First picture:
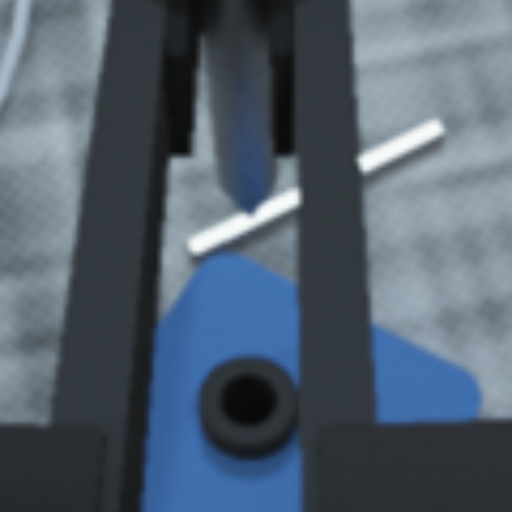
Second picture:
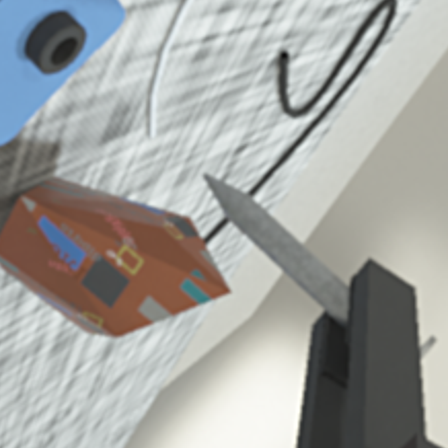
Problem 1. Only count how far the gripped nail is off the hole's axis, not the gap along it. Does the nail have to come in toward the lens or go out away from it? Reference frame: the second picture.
in
